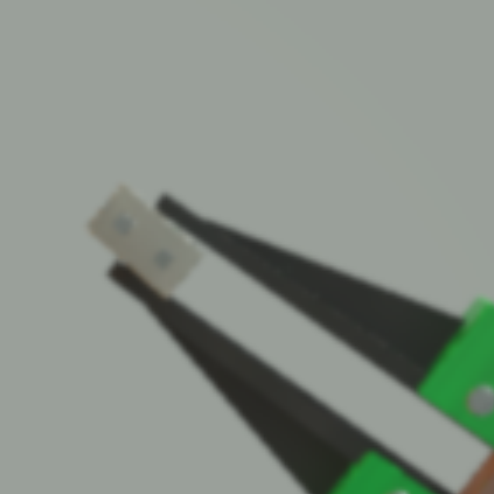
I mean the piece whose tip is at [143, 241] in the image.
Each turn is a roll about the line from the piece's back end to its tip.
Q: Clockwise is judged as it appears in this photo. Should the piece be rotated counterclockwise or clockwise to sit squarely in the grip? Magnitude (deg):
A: Counterclockwise, 5.8 degrees
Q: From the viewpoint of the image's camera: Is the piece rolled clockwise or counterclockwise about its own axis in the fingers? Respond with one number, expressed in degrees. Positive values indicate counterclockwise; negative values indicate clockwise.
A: -5.8
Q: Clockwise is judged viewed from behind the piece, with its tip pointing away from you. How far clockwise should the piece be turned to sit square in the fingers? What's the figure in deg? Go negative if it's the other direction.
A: 5.8
